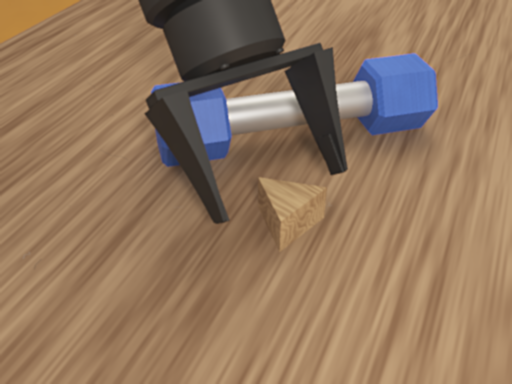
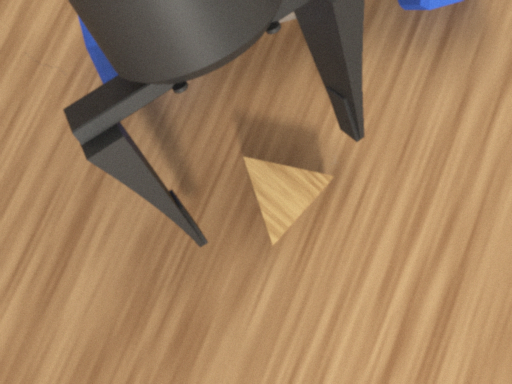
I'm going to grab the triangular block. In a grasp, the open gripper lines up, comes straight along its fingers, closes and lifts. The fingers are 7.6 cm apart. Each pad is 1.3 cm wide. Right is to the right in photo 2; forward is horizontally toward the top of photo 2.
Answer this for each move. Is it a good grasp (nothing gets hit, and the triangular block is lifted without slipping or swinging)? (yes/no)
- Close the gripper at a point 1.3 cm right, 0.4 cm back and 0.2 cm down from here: yes
